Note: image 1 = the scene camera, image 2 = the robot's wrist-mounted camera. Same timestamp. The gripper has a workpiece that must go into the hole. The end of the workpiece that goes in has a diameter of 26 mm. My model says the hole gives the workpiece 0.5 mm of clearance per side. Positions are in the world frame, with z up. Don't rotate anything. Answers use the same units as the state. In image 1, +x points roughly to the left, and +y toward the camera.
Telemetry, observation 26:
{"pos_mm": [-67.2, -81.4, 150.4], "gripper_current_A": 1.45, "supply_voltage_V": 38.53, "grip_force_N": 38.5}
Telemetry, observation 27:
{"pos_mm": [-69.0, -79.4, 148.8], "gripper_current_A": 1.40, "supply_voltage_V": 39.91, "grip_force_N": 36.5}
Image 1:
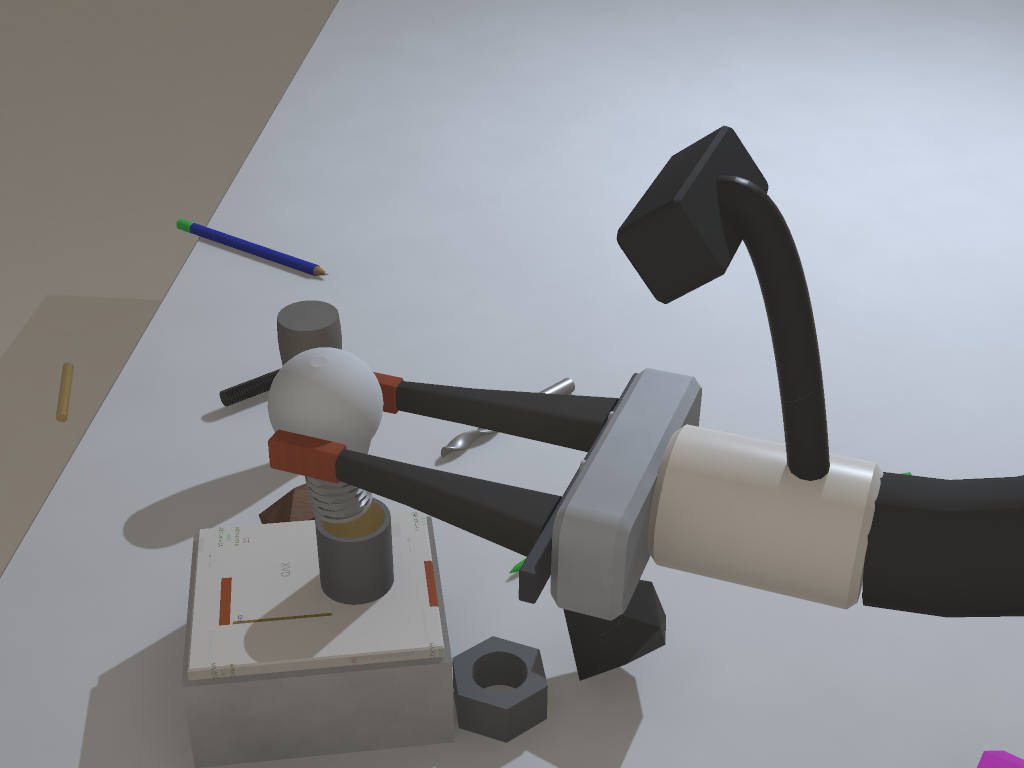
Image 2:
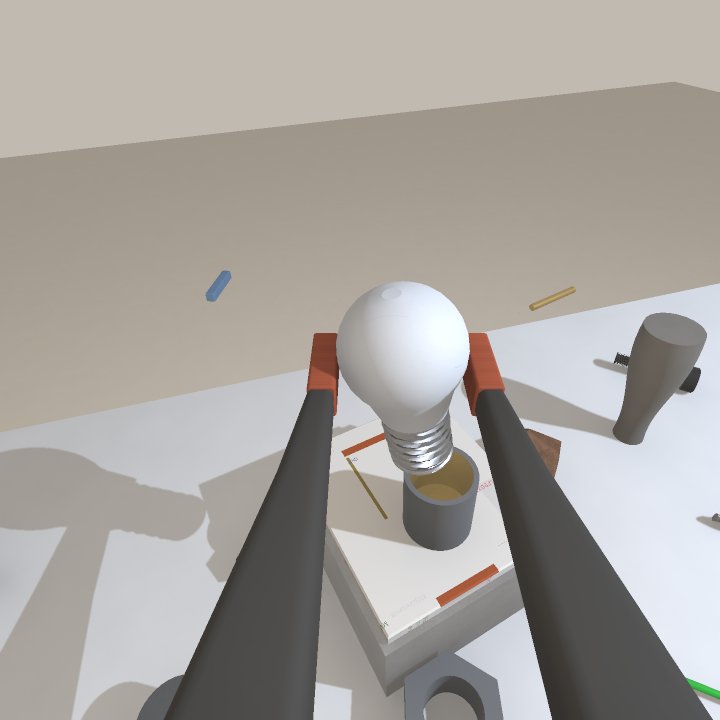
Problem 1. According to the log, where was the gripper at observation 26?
[-67.2, -81.4, 150.4]
